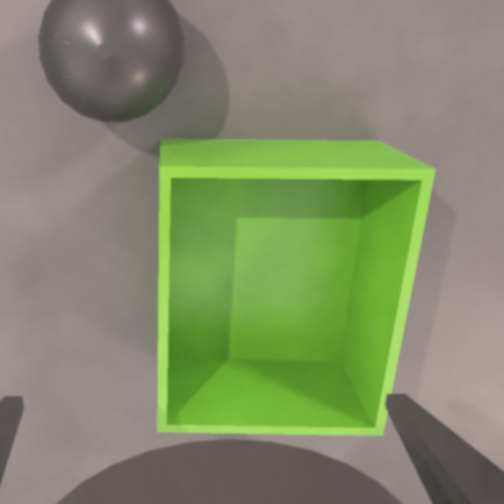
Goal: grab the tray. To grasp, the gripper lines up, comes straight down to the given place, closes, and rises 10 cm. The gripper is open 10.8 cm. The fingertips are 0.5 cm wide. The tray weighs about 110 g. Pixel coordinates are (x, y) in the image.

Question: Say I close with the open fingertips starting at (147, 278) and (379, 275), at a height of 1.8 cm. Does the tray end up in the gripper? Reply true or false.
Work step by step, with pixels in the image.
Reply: Way in: clear.
The fingers overlap it by 3.8 cm from their tips.
Width at the pads: 9.8 cm
Once gripped, the pads press on it head-on.
Weight: about 110 g
Center of mass: (267, 278), 0.1 cm horizontally from the middle of where it's gripped
The pads can hold that.
Answer: true
